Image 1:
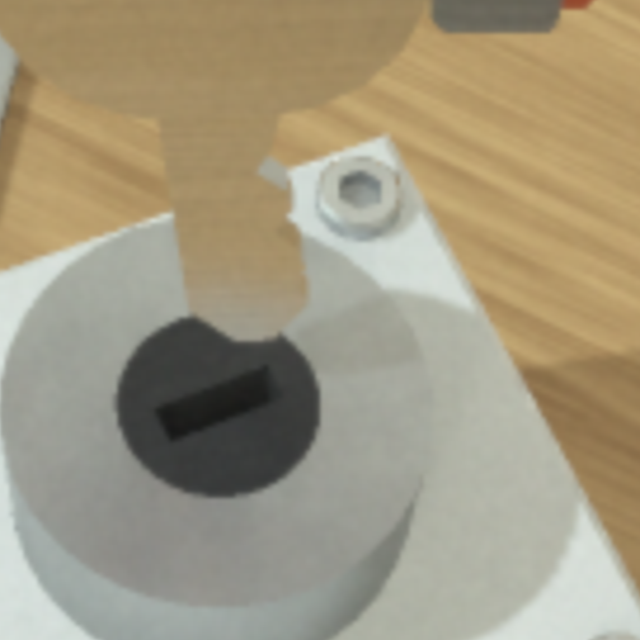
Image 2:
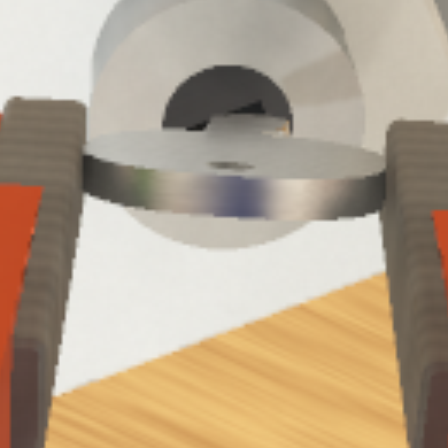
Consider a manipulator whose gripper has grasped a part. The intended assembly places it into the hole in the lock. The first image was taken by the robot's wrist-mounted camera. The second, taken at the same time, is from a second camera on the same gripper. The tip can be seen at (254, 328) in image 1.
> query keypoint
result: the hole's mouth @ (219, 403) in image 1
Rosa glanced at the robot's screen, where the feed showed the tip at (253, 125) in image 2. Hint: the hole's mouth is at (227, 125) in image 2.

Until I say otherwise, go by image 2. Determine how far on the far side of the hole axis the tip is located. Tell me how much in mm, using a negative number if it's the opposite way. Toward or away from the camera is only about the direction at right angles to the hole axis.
-2.3

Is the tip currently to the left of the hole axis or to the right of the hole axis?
right

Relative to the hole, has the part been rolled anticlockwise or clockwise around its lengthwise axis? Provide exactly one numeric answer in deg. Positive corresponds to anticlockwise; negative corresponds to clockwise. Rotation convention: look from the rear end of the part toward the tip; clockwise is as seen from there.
-25

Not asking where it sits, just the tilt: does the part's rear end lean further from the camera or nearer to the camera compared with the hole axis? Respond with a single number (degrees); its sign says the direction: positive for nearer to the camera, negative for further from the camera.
19

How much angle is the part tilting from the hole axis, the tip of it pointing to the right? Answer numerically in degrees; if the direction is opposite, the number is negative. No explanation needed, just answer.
4

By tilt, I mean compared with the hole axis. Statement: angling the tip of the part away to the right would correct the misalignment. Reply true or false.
false
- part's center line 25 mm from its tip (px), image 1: (213, 18)
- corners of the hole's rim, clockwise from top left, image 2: (185, 128), (260, 100), (269, 121), (195, 150)
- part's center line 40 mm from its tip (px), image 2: (228, 187)
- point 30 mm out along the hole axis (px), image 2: (247, 266)
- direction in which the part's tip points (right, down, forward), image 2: [0.08, 0.03, 1.00]
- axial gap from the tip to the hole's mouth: 5.8 mm
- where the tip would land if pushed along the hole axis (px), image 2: (249, 102)
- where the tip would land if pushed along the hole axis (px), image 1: (251, 368)

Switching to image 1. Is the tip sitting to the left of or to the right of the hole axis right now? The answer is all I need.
right

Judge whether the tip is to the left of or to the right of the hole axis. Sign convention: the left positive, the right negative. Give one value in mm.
-2.0

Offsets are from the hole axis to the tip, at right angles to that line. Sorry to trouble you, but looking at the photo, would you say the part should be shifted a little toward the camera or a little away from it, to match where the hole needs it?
toward

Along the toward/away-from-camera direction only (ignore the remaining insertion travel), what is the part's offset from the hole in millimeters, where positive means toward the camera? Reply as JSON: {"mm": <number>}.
{"mm": -2.9}
